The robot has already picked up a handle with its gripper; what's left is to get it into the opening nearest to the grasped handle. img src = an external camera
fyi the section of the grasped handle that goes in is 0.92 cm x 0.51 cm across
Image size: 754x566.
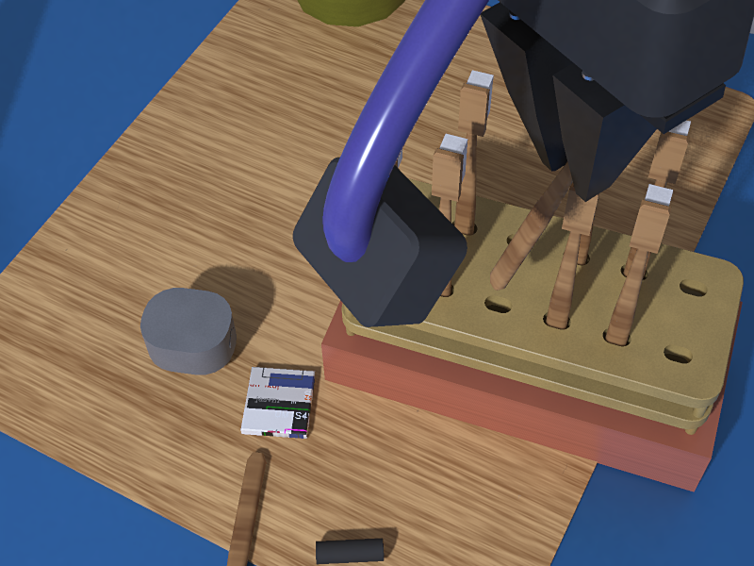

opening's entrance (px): (498, 304)
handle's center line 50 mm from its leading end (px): (538, 219)
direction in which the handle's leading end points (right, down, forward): [-0.24, 0.51, 0.83]
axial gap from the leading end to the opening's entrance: 27 mm
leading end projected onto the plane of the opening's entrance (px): (490, 320)
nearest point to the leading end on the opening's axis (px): (503, 268)
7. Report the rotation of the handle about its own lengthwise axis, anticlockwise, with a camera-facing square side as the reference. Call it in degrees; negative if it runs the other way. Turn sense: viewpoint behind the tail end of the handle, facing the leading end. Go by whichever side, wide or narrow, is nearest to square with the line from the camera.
-32.2
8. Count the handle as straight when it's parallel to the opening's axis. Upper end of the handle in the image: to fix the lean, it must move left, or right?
left
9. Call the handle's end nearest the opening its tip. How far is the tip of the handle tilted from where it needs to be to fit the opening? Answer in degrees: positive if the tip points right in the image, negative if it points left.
-15.4°
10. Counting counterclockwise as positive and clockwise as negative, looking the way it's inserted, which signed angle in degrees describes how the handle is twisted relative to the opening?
-43.6°
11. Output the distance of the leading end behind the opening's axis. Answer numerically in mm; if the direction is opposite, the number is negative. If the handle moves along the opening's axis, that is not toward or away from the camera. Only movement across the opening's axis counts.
-9
